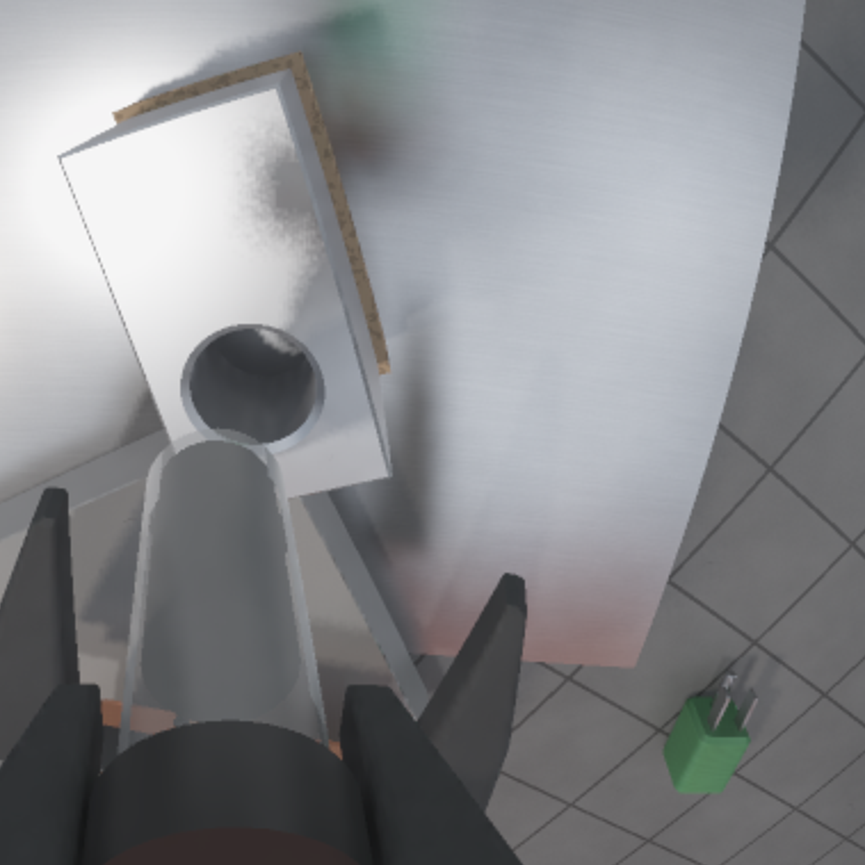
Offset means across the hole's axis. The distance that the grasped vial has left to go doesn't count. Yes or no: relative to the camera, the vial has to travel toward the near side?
Yes
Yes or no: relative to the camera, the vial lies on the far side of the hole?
Yes
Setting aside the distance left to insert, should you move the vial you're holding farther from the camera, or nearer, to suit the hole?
Nearer
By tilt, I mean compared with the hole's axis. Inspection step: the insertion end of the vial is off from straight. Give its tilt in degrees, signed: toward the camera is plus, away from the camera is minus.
-3.6°
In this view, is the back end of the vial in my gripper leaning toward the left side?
No
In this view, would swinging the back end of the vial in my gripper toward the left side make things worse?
No
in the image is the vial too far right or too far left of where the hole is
too far left
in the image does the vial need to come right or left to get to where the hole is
right
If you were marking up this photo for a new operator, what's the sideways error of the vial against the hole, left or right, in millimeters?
Left, 2.9 mm
